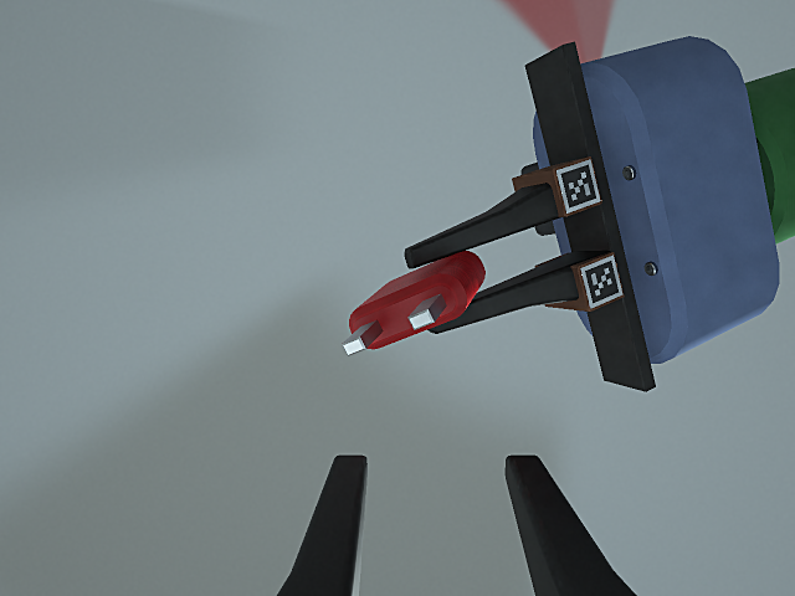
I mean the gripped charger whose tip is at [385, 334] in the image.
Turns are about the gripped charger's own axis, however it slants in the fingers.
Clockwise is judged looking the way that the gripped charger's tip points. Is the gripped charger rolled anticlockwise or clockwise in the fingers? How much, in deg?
clockwise, 9.3°

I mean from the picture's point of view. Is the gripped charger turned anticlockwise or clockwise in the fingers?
anticlockwise

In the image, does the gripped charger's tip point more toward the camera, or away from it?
toward

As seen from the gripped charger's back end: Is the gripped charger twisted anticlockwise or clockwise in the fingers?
clockwise
